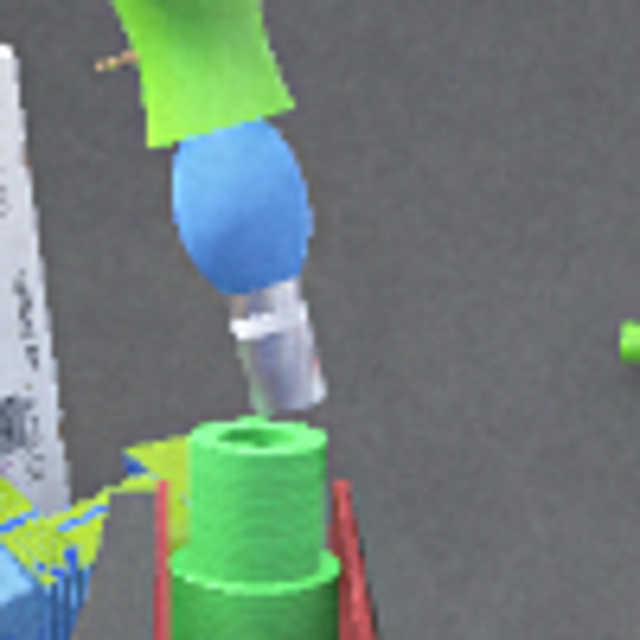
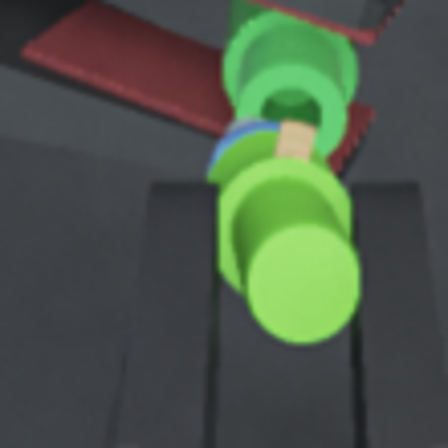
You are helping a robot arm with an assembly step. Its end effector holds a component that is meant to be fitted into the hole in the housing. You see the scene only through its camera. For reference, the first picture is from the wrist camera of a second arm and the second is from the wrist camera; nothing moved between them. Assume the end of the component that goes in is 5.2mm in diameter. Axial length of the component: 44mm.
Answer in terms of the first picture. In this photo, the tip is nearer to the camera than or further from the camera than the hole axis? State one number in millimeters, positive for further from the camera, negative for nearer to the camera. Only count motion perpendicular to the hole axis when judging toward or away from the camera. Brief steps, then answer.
The first picture: tip at x=291, y=404, hole at x=258, y=436
The second picture: tip at x=249, y=145, hole at x=290, y=116
Let g be the gap along the axis, d the offset away from the first picture's camera, and s the offset to the right in the first picture
s ≈ 2.3 mm
In the first picture it looks 2.4 mm out along the axis: 0.97 g + 0.25 d = 2.4
In the second picture it looks -3.7 mm across the axis (right is positive): 0.94 d - 0.33 s = -3.7
Solving: g = 3.3 mm, d = -3.1 mm
Answer: -3.1
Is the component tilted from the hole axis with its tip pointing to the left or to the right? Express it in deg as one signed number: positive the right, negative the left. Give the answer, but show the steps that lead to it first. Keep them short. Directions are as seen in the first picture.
Tip at x=291, y=404
20 mm back along its center line: x=221, y=126
If it were straight, that would be at x=301, y=116
The difference has a component of 79.8 px to the left
At about 14.67 px/mm, that's 79.8 / 14.67 = 5.4 mm
Its back end leans asin(5.4 / 20) = 16° that way, so its tip points to the right
Answer: +16
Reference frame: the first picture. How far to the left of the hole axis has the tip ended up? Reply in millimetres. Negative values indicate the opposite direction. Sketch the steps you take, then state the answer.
Tip at x=291, y=404, hole at x=258, y=436
Gap along the axis ≈ 3.3 mm
Pushed straight in, it lands at x=289, y=448
Its miss has a component of 31.8 px to the right
Scale that way ≈ 13.67 px/mm
Offset = 31.8 / 13.67 = 2.3 mm
Answer: -2.3
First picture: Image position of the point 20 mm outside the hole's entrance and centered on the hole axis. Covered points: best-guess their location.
x=266, y=161
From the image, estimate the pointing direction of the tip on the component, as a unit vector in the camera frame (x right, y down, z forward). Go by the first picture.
[0.26, 0.93, 0.26]
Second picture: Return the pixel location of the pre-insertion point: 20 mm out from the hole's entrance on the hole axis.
x=291, y=226
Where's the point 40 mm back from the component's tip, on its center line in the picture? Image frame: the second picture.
x=298, y=268
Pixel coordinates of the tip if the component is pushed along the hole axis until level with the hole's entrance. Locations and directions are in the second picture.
x=250, y=128
